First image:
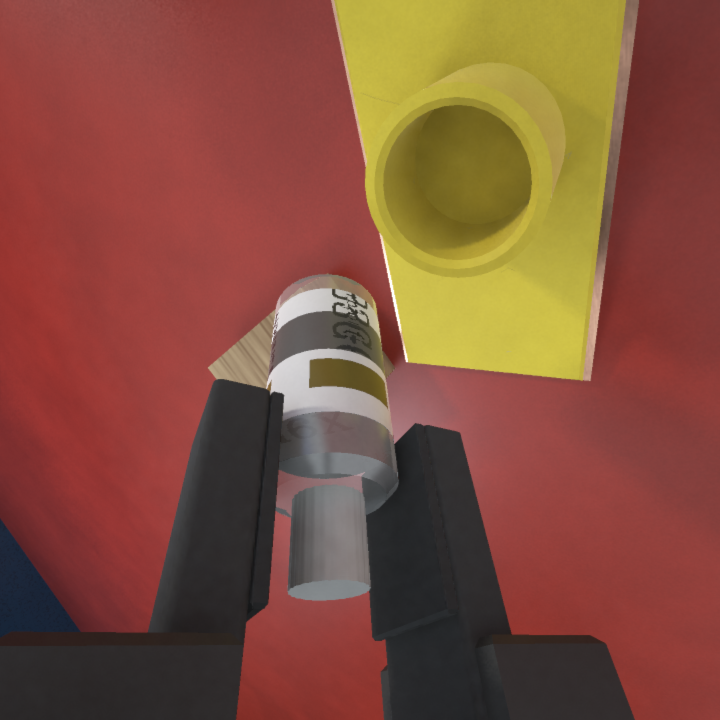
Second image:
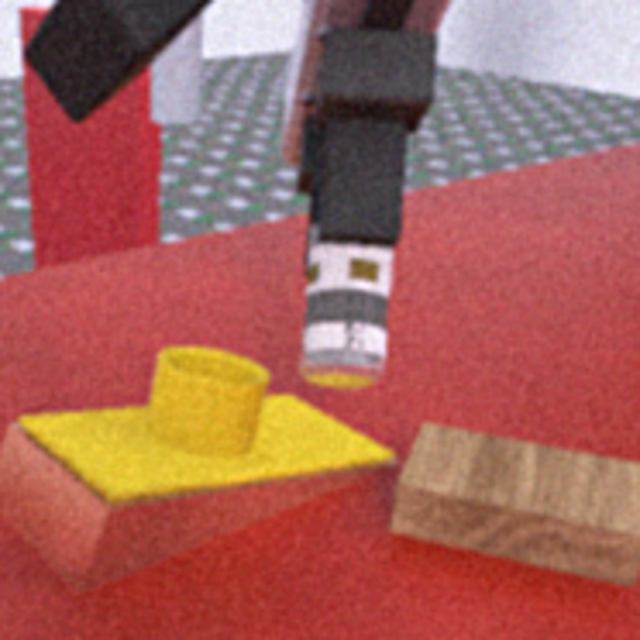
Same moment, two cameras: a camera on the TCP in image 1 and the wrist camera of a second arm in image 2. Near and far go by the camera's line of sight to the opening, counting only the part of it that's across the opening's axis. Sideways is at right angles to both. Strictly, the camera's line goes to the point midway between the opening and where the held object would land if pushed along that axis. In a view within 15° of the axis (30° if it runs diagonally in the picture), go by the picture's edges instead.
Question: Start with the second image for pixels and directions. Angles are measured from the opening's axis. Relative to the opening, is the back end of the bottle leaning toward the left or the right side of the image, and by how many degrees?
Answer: Toward the left side, 9.2 degrees
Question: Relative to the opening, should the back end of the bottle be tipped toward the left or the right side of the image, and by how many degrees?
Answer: Toward the right side, 9.2 degrees
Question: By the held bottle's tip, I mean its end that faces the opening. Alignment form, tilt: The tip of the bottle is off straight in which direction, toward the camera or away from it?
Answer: The tip is off straight by 27.8° toward the camera.
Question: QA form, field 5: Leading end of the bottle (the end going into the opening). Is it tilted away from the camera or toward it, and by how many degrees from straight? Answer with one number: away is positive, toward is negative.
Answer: -27.8°
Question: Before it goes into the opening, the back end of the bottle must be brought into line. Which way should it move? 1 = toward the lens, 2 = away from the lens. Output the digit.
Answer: 1
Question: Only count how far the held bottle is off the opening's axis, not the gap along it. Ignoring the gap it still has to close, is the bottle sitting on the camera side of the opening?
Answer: Yes
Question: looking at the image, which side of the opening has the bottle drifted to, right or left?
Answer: right
